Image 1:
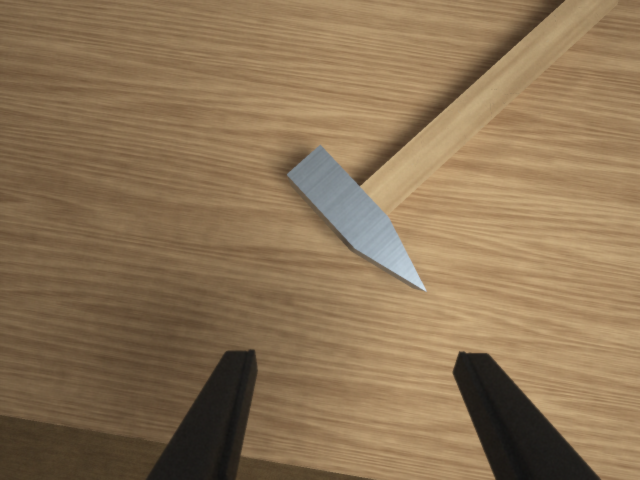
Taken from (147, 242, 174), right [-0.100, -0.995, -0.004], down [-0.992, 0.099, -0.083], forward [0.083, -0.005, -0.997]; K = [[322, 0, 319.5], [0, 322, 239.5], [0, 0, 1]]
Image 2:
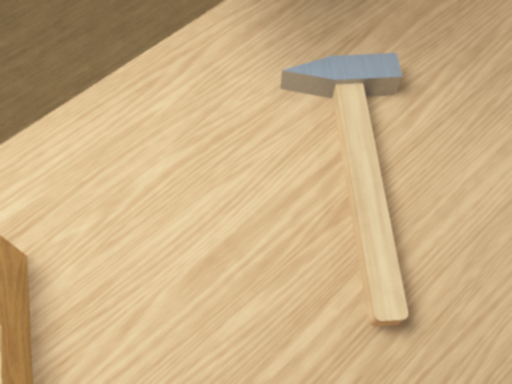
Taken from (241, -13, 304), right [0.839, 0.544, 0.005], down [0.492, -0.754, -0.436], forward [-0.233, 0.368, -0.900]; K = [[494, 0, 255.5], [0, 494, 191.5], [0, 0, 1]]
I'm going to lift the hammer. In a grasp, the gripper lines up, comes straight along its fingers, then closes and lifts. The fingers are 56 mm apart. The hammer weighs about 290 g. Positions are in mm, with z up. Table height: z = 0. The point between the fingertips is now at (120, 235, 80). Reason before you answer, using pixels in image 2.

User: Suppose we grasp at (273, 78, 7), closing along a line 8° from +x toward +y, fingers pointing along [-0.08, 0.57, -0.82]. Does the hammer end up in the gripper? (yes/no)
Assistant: Open fingertips: (338, 300) and (428, 340)
Their height above the table: 7 mm
Way in: clear.
The fingers overlap it by 9 mm from their tips.
They only catch its edge, so the first finger pushes it aside.
Answer: no
